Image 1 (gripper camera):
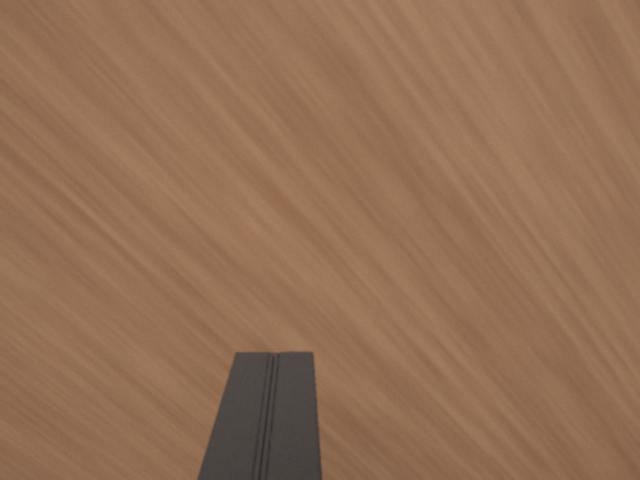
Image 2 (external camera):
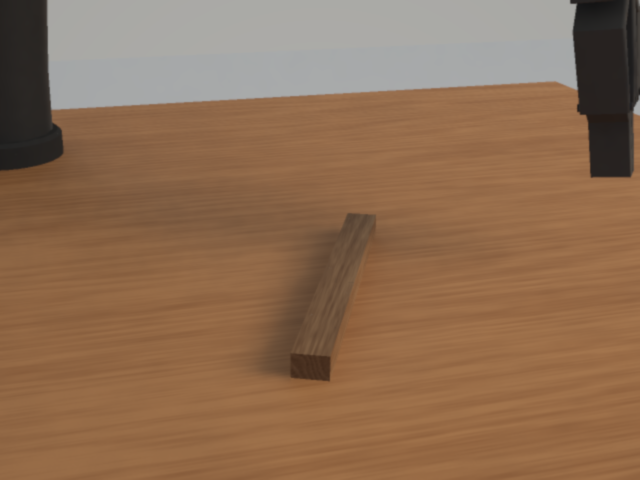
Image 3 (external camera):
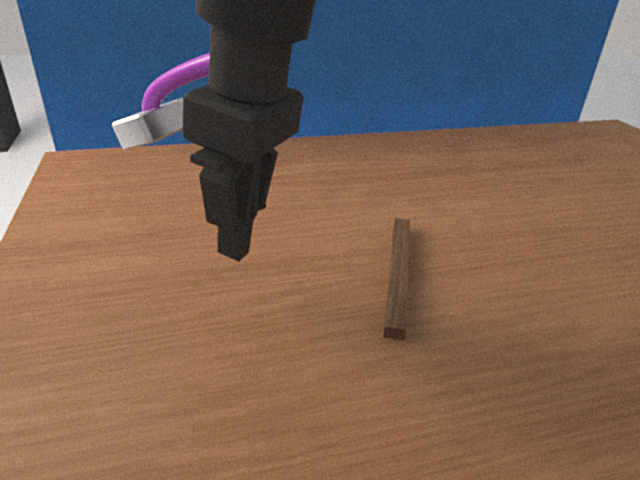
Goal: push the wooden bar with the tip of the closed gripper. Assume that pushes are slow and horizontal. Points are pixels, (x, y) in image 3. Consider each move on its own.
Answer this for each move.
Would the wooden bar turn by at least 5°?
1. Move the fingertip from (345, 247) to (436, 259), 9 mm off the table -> Yes
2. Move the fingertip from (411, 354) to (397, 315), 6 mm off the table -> No
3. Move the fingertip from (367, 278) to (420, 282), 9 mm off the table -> Yes
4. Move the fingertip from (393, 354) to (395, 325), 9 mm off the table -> No
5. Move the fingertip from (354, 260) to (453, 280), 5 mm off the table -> Yes
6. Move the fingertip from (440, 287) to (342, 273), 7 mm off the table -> Yes
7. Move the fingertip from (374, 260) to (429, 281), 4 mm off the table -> Yes
